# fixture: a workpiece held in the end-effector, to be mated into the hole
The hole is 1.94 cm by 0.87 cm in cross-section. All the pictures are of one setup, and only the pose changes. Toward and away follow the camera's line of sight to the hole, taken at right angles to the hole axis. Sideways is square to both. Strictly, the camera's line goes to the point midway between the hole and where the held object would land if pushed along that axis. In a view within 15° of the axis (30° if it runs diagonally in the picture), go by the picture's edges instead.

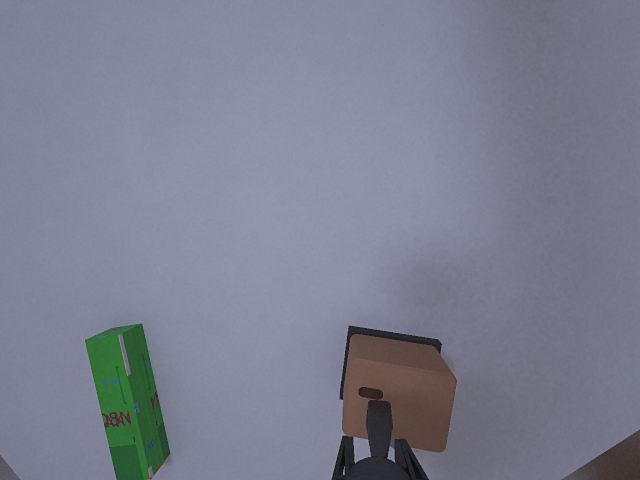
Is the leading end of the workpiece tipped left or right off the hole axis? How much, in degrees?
3° right
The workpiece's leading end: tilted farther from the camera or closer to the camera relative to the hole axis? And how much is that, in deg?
16° farther
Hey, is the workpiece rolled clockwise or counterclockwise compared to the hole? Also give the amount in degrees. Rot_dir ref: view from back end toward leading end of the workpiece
8° counterclockwise

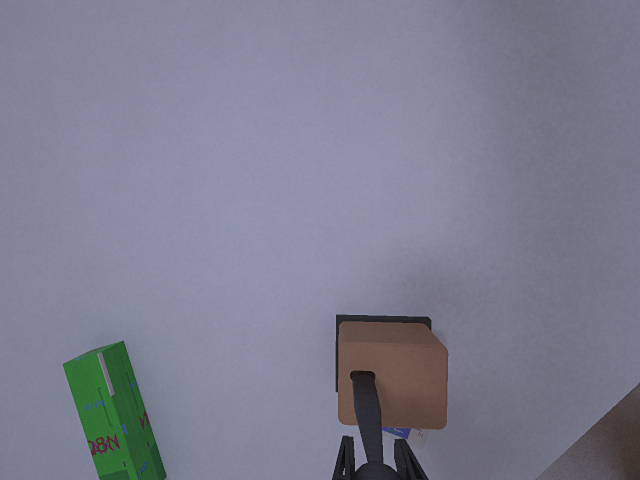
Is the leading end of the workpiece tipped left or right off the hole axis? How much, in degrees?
0°
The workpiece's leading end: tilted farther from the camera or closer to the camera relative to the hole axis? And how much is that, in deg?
0°
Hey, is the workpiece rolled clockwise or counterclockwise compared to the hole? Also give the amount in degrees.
0°
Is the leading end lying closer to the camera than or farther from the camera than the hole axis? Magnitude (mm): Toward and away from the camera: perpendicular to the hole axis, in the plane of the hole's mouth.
0 mm

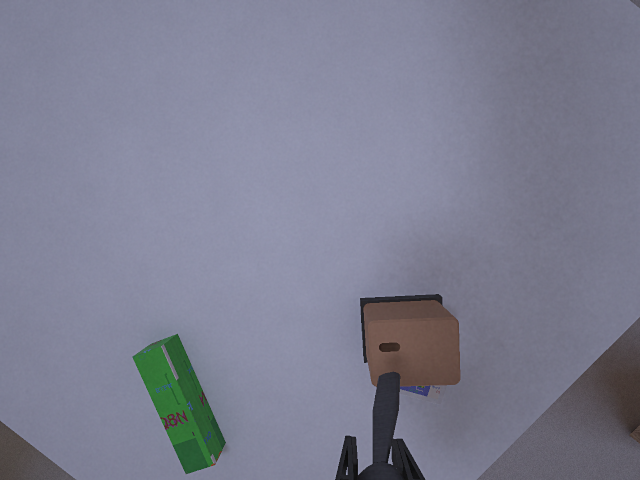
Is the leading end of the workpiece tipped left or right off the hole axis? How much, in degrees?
12° right
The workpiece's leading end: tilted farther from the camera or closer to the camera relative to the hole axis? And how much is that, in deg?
5° farther
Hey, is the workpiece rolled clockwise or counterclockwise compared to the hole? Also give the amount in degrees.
16° counterclockwise
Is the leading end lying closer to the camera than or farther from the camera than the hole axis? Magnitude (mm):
7 mm closer

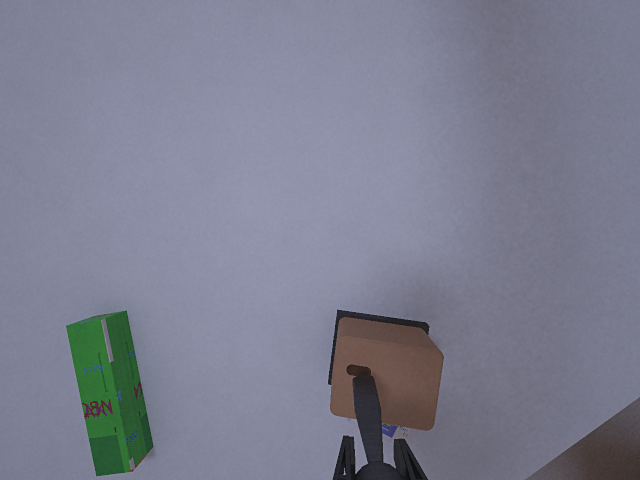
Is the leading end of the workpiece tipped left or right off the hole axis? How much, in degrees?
0°
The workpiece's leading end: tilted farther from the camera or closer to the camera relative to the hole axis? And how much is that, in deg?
0°
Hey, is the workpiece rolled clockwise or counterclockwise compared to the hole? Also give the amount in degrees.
15° counterclockwise
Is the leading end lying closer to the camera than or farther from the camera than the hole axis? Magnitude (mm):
1 mm farther

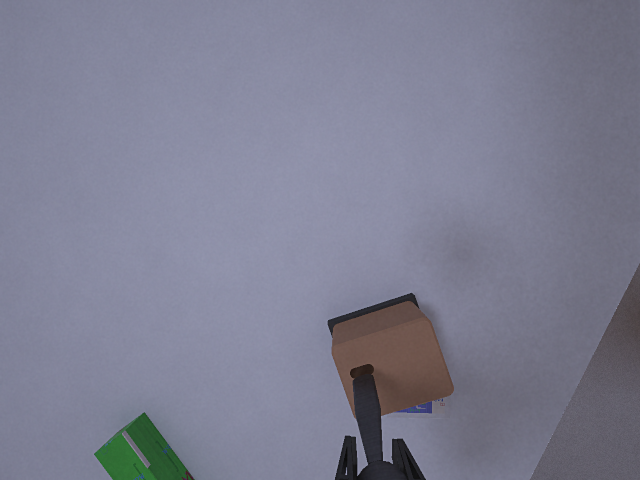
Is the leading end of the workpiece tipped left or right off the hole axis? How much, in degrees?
0°
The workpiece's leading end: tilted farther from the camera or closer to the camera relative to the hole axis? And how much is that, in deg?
1° farther
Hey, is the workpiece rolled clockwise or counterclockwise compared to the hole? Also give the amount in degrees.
0°
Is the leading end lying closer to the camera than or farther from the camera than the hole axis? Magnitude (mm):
0 mm

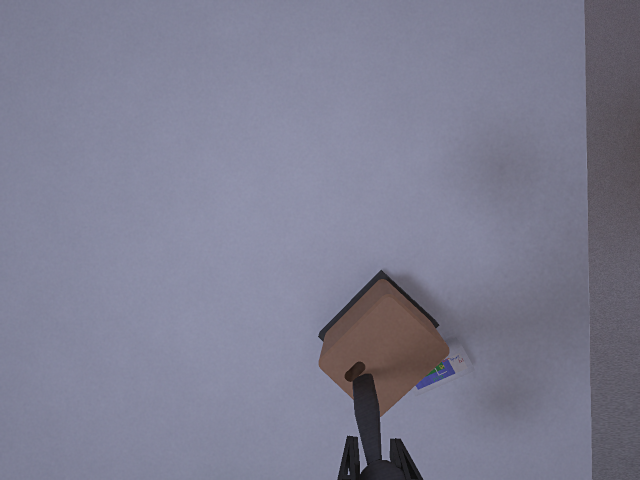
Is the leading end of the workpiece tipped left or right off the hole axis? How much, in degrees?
3° left
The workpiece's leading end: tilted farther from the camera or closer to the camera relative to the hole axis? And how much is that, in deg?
3° farther
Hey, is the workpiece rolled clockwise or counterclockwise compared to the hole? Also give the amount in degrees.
21° clockwise
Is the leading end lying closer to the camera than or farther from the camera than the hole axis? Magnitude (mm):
2 mm farther

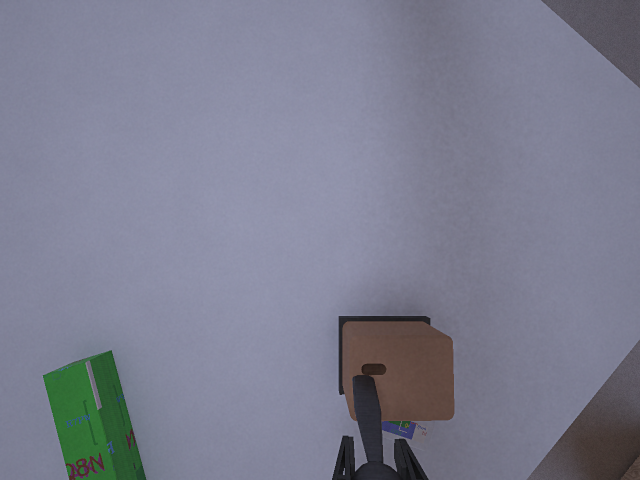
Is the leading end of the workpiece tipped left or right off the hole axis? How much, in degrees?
8° right
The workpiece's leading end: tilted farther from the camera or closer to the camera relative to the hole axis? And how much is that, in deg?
2° closer
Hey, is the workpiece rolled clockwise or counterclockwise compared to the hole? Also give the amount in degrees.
0°

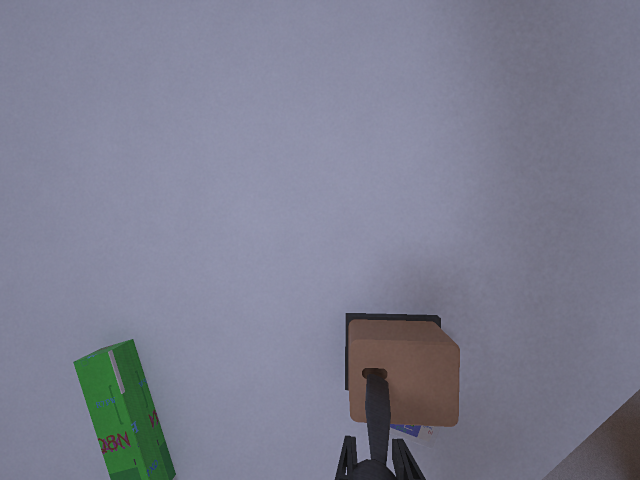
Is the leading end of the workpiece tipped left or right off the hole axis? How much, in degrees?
6° right
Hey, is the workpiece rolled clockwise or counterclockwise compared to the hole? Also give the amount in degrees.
19° clockwise
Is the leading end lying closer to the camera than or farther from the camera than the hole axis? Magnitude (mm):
2 mm farther
